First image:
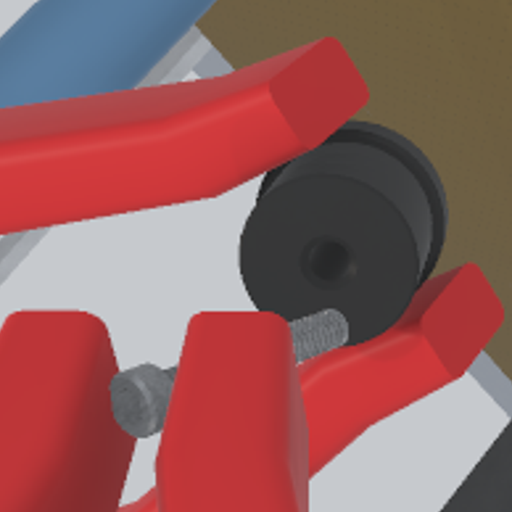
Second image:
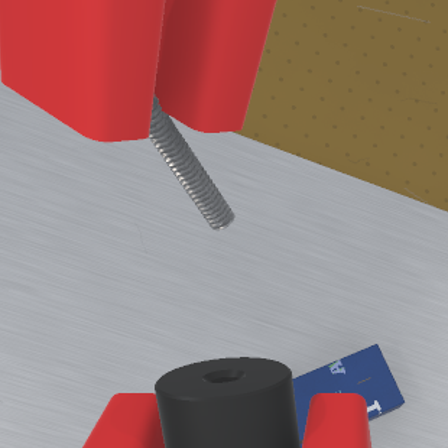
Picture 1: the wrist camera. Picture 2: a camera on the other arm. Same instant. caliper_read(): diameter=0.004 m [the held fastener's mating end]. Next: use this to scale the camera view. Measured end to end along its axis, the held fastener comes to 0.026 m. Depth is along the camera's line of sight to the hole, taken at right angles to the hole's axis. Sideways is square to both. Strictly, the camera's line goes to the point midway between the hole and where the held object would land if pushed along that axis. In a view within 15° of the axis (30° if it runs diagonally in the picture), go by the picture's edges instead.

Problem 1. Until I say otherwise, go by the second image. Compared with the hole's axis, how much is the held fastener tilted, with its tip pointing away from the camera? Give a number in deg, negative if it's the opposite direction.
+26
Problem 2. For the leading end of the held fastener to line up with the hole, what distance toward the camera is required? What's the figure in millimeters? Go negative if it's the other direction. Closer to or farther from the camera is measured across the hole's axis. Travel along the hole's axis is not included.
+2.6
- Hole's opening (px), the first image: (328, 263)
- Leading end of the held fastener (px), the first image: (335, 327)
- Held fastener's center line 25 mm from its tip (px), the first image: (141, 401)
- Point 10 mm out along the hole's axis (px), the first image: (314, 288)
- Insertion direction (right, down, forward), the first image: [-0.01, -0.37, 0.93]
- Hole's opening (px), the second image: (223, 376)
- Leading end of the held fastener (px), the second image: (223, 221)
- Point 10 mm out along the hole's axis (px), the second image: (214, 312)
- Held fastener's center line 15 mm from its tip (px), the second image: (165, 136)
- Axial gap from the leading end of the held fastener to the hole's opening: 22.6 mm
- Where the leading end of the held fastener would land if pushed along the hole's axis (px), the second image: (243, 369)
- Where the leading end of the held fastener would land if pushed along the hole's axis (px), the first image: (363, 265)
